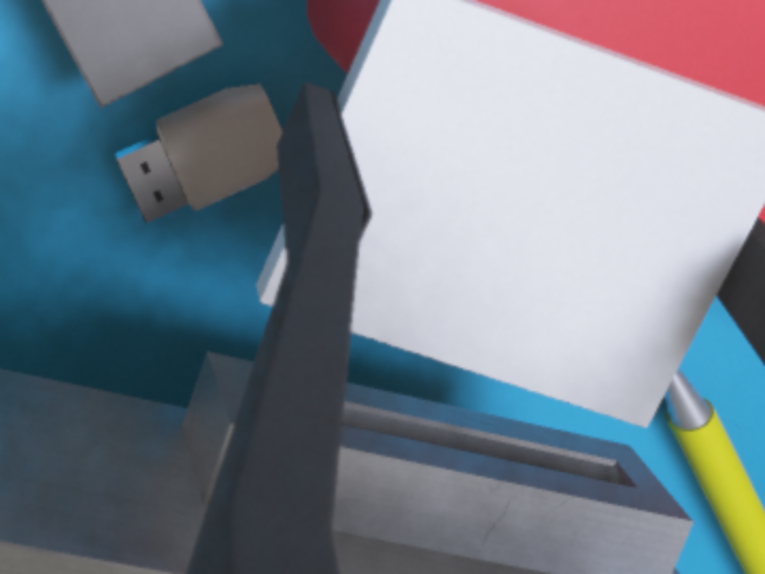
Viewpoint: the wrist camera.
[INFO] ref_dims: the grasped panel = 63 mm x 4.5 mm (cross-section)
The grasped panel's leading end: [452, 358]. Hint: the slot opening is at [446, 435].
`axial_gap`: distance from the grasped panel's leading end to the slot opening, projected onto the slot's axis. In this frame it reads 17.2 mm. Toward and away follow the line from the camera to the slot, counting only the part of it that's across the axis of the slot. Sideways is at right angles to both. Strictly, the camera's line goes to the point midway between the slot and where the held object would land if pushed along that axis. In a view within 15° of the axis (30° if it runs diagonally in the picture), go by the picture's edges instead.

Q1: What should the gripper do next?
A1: Tilt the grasped panel's tail end 4.5° left, pivoting on its leading end. Roll it 3.8° counterclockwise, as seen from its tail end. Shift the grasped panel 3.1 mm right and 12.3 mm farther from the camera. Then guide it straight in.
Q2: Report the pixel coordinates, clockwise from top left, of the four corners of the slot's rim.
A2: [255, 384], [614, 462], [632, 485], [263, 405]
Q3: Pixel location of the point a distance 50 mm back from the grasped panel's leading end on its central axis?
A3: [595, 59]
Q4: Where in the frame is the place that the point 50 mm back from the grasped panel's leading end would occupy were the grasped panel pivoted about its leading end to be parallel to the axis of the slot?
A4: [568, 47]
